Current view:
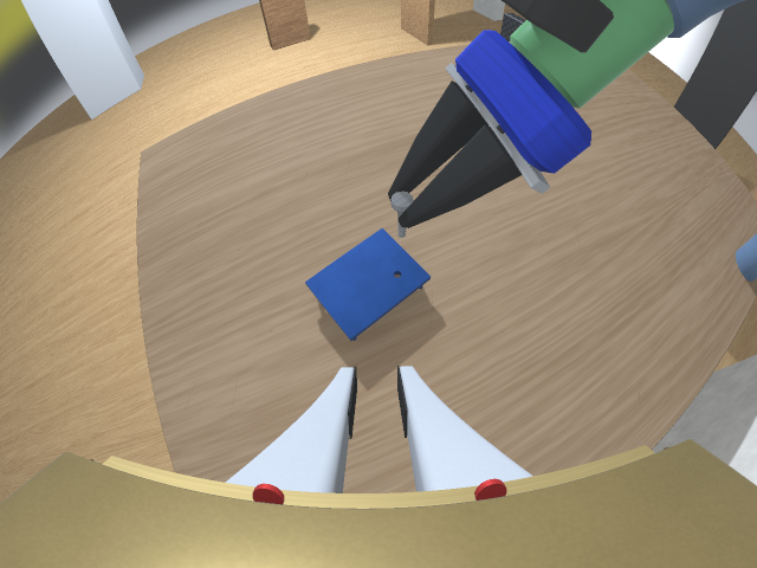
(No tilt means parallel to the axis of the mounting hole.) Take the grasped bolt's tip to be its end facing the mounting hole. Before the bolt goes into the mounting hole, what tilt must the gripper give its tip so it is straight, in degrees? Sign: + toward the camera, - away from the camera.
-3°
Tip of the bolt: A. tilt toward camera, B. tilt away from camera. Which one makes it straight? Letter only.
B
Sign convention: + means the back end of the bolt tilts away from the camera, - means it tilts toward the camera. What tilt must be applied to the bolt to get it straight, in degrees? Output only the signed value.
-3
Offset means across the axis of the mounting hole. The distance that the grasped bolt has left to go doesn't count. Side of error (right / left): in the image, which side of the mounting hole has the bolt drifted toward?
Right
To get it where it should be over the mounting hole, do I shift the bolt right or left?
left
